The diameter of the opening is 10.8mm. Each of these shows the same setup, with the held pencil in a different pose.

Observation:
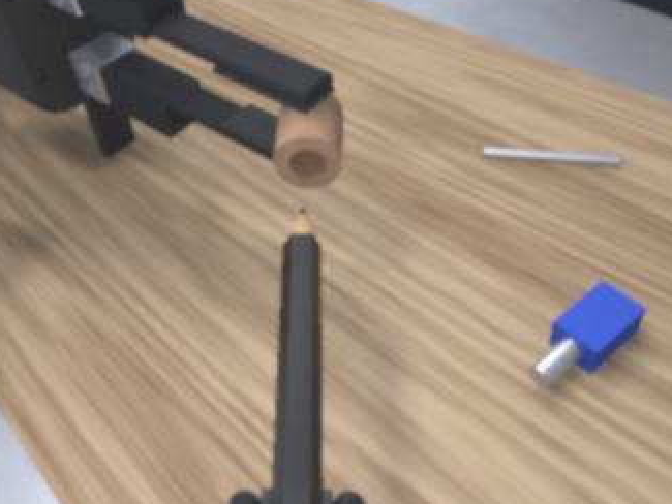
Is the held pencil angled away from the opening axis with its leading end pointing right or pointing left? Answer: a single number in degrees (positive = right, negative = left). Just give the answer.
-2.5

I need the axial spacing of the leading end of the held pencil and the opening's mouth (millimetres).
22

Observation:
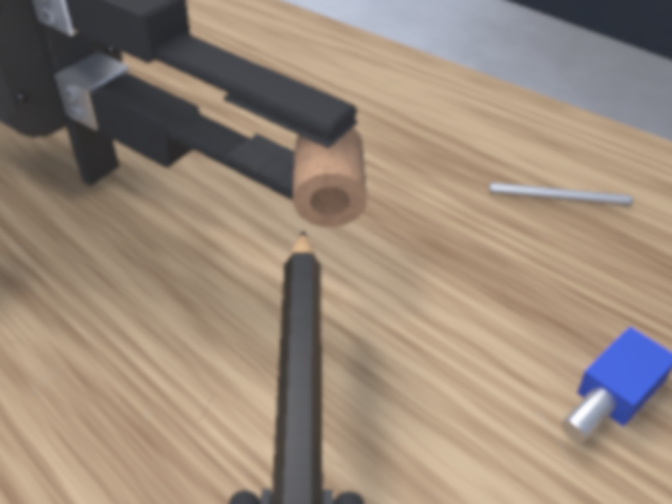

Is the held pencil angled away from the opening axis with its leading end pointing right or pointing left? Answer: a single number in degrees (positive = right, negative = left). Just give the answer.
0.0

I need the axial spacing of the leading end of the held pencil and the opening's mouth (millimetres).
5

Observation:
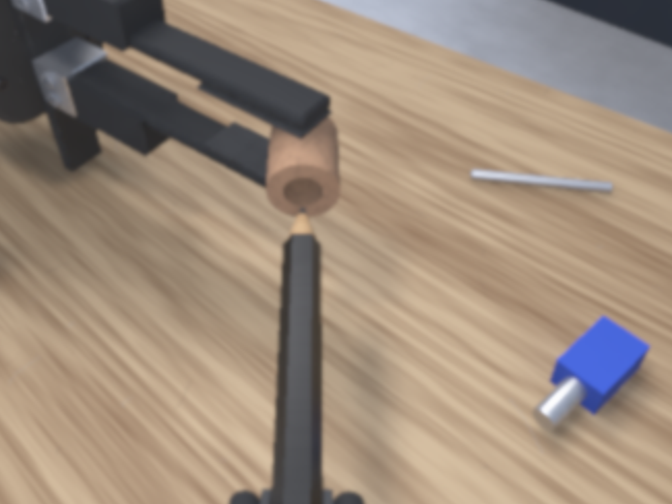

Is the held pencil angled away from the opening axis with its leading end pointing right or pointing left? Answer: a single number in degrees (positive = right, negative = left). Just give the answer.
0.0

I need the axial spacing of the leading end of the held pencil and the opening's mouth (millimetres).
6

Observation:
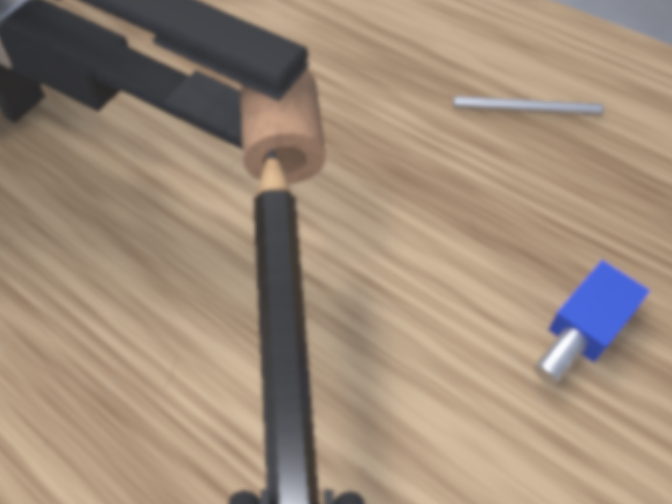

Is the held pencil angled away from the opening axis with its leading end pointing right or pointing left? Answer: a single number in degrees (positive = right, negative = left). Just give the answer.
0.6

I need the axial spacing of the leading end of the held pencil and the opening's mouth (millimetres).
2

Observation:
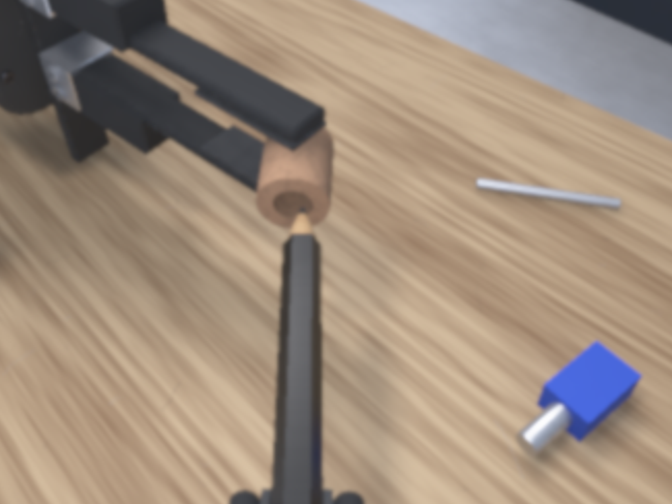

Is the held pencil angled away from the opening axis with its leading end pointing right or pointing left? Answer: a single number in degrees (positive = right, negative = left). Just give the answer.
-3.2

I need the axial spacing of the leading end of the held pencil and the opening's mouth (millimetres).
2

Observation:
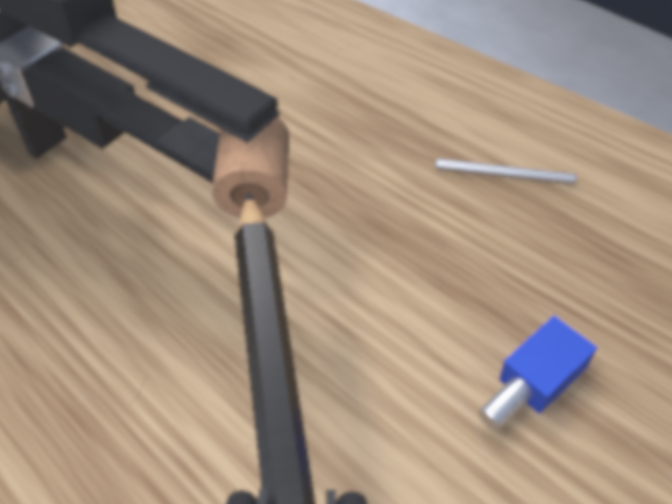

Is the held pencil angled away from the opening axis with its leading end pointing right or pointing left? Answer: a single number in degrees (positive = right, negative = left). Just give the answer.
-9.4

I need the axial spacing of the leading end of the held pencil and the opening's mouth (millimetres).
6

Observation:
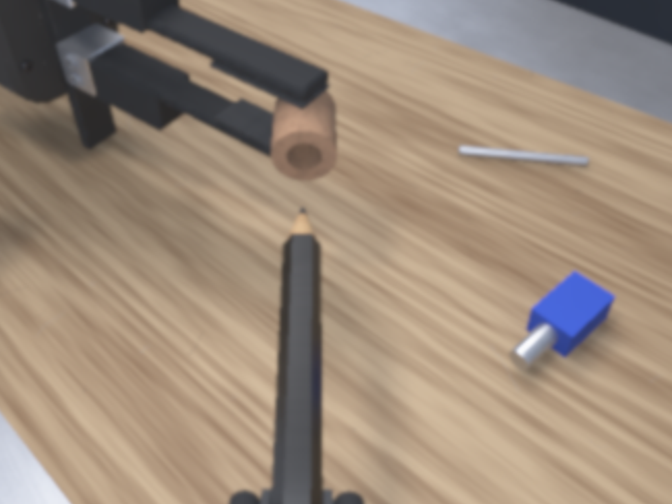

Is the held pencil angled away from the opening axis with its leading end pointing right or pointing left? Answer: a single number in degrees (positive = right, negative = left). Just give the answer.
0.0

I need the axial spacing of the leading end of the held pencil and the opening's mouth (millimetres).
30

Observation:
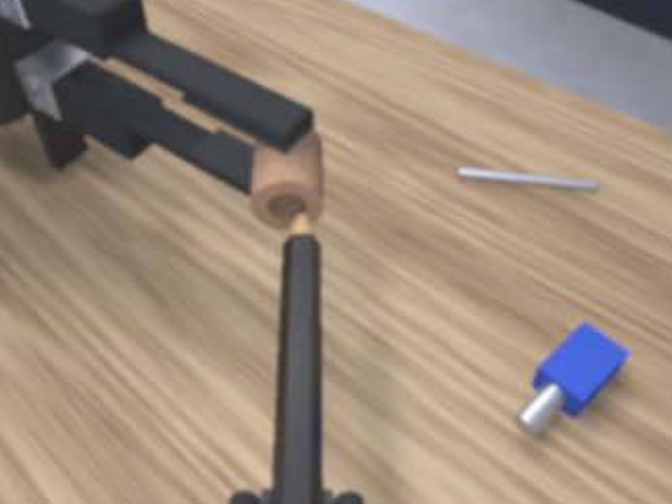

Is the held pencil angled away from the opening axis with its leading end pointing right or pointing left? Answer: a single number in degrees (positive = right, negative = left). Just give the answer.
0.8

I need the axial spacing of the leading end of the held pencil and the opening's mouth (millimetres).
4
